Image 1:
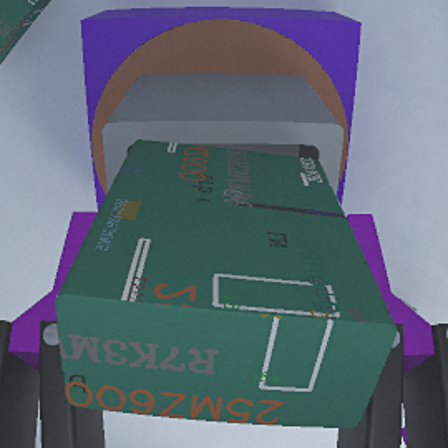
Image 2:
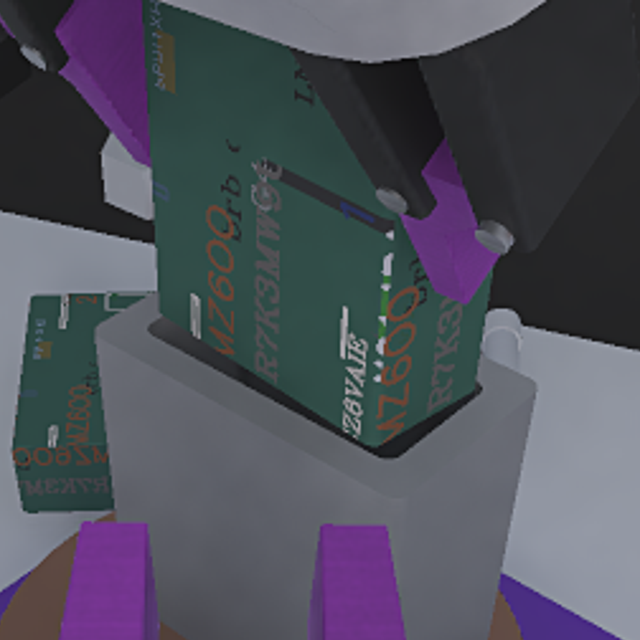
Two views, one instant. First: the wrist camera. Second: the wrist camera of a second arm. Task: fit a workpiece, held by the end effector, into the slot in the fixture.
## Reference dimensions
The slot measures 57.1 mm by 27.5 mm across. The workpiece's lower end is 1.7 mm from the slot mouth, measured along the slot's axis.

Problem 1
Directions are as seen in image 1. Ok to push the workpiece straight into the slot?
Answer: No. Twist the workpiece 6° counterclockwise, as seen from its back end. Then slide it straight in.
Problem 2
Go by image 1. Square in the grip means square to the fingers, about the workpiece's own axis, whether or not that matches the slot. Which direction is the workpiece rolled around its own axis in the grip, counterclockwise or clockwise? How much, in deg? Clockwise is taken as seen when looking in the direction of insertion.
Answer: clockwise, 6°
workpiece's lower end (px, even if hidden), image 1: (223, 188)
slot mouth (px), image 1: (222, 186)
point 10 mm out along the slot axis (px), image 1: (223, 200)
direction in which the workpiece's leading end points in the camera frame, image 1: [-0.01, -0.51, 0.86]
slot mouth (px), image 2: (310, 357)
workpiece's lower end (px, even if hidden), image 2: (311, 349)
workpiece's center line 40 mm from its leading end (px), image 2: (320, 125)
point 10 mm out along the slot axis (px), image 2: (311, 308)
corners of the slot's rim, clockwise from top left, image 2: (140, 329), (242, 267), (489, 386), (390, 464)
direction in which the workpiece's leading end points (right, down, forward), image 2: [-0.01, 0.70, 0.71]
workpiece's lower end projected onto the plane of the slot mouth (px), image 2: (310, 357)
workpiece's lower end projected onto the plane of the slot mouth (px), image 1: (223, 186)
